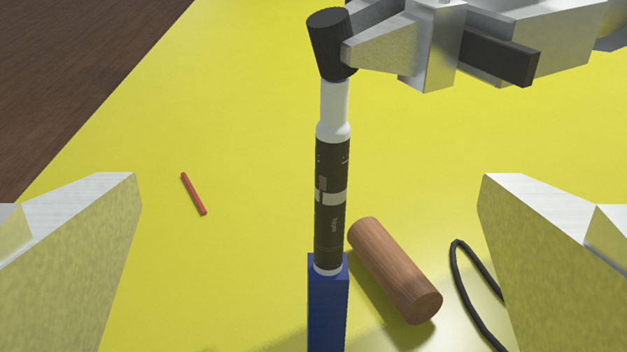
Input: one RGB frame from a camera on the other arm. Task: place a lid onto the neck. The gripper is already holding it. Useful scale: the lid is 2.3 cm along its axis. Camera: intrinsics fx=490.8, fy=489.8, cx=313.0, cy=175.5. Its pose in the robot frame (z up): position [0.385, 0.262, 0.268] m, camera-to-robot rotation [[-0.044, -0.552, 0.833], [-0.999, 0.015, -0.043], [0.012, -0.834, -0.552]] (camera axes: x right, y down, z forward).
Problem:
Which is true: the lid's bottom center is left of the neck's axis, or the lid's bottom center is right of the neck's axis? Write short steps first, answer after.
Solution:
Bottom at [339, 69], neck at [334, 78]
Gap along the axis ≈ 3.5 mm
Pushed straight on, it lands at [339, 77]
Its miss has a component of 4.4 px right
Scale that way ≈ 2.43 px/mm
Offset = 4.4 / 2.43 = 1.8 mm
Final answer: Right
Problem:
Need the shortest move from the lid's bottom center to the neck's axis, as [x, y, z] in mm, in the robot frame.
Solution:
[-1.0, 1.9, 0.0]
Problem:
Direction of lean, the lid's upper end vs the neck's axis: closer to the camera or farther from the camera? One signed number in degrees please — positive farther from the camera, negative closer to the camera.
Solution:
-9
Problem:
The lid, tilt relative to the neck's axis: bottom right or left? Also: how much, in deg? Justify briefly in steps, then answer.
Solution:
Bottom at [339, 69]
20 mm back along its center line: [328, 24]
If it were straight, that would be at [341, 20]
The difference has a component of 12.8 px left
At about 2.6 px/mm, that's 12.8 / 2.6 = 4.9 mm
Its upper end leans asin(4.9 / 20) = 14° that way, so its bottom points right
Final answer: 14 degrees right
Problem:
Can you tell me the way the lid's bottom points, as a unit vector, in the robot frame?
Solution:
[0.13, -0.26, -0.96]
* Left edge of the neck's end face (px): [320, 78]
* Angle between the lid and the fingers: 107 degrees
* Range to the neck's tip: 20.6 cm
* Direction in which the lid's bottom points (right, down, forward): [0.24, 0.72, 0.65]
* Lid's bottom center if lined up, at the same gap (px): [335, 70]
